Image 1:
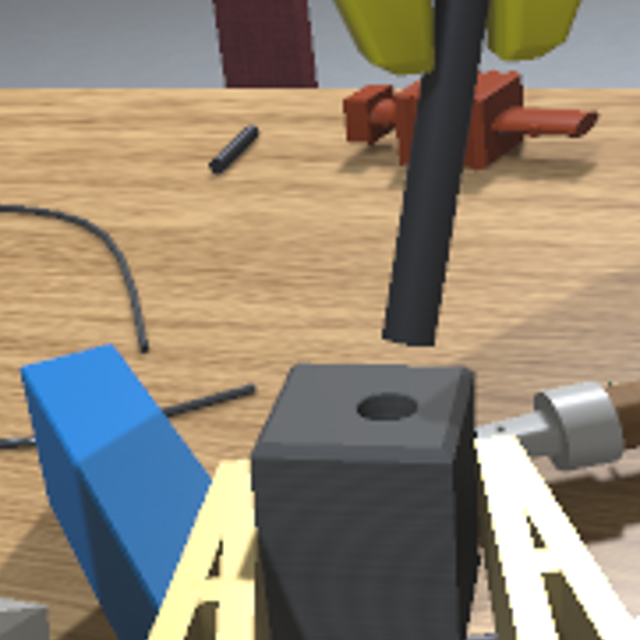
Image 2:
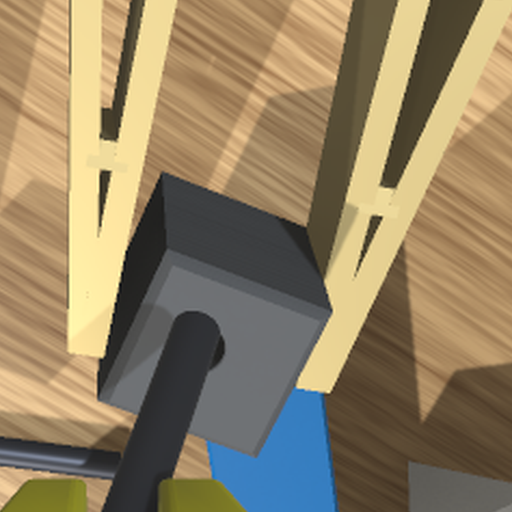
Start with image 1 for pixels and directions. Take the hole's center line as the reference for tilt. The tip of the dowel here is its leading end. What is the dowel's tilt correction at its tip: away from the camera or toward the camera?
The tip needs 15° away from the camera.
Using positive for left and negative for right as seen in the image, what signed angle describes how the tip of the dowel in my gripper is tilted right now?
12°
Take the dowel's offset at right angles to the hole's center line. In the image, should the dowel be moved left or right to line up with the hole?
Left
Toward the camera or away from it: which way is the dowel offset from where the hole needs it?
Toward
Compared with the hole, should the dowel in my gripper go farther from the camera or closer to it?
It should go farther from the camera.
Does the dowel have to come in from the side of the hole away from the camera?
No
